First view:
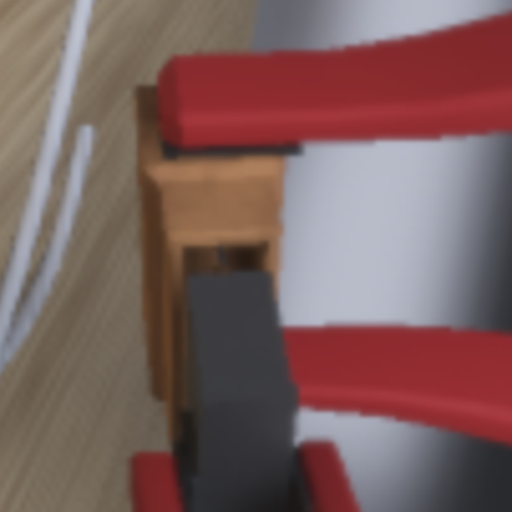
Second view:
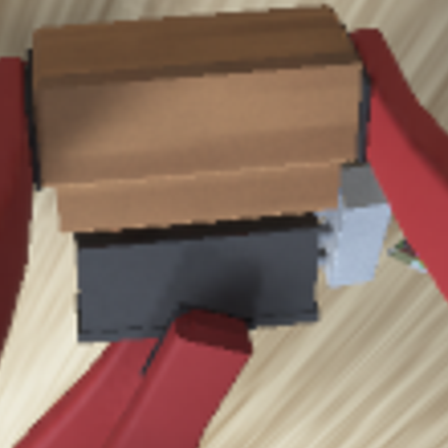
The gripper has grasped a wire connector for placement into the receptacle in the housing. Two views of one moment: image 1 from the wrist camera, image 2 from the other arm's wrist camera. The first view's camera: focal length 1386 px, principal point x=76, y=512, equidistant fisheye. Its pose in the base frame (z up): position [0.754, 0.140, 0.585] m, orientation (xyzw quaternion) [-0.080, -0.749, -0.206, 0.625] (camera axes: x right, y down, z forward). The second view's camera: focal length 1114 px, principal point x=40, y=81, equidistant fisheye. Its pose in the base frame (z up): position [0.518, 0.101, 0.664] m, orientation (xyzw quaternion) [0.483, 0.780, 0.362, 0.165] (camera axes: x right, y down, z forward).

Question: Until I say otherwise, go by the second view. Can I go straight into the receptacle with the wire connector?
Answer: Yes. It's lined up and straight, so guide it straight in.
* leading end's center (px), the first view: x=224, y=374
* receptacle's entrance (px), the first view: x=221, y=349
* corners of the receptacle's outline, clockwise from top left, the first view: x=182, y=247, x=268, y=241, x=254, y=436, x=182, y=441
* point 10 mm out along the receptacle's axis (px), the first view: x=232, y=420
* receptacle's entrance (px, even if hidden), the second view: x=195, y=197
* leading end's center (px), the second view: x=195, y=218
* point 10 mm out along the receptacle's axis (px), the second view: x=195, y=255
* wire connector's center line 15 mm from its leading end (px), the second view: x=196, y=301
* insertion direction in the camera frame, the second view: [-0.09, -0.86, -0.50]
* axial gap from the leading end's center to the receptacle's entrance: 3.6 mm
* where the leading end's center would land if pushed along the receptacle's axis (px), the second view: x=194, y=197
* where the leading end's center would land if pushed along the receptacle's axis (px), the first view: x=221, y=349
